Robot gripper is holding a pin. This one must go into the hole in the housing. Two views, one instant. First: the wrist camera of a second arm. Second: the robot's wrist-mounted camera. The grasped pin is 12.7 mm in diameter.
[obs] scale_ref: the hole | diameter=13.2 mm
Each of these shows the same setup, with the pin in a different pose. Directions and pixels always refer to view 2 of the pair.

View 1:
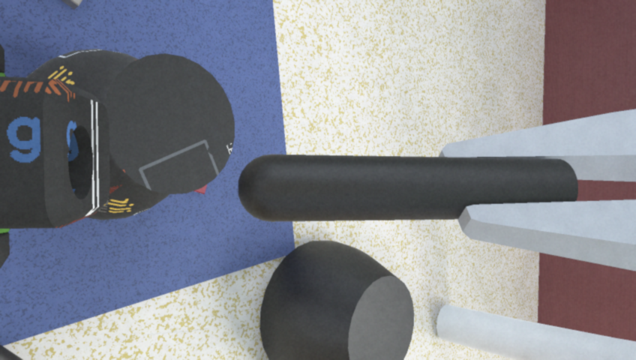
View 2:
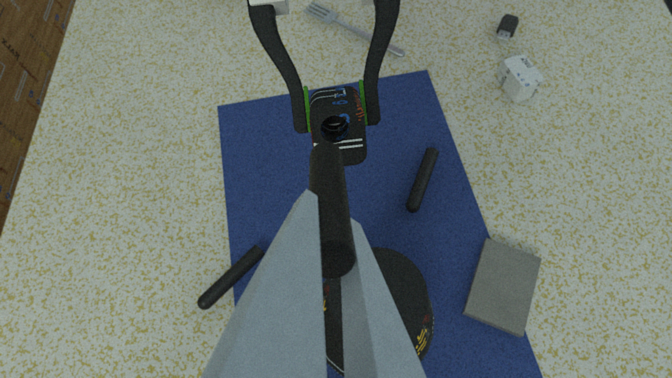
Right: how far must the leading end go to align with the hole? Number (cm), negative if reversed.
0.4
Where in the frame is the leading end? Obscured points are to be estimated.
(325, 151)
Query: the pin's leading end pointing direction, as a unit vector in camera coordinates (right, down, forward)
[-0.04, -0.50, 0.87]
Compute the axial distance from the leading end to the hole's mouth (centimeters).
2.7

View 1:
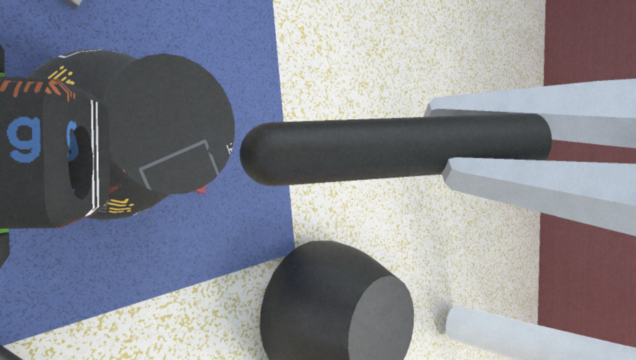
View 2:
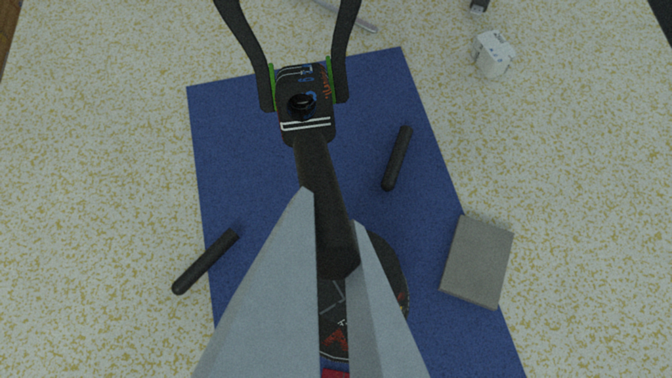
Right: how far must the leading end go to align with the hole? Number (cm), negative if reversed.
-0.2
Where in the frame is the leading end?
(308, 138)
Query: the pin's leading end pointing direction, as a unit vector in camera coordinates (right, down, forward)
[-0.17, -0.59, 0.79]
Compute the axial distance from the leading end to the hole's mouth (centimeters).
2.8

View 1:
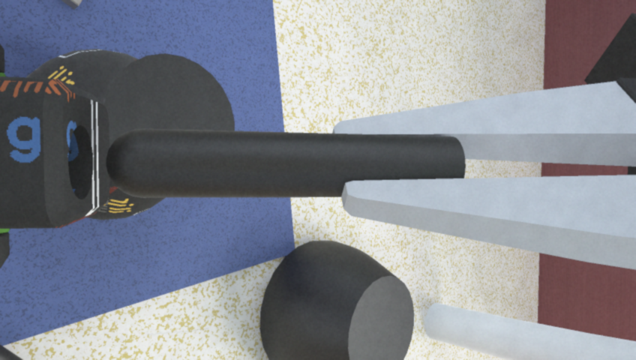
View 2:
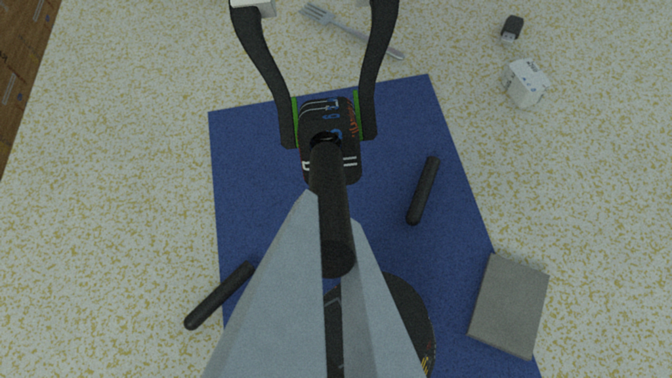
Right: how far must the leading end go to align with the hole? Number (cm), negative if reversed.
0.0
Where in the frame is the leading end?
(325, 151)
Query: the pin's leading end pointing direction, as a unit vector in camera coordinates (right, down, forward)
[-0.04, -0.50, 0.87]
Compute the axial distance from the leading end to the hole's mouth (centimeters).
0.4
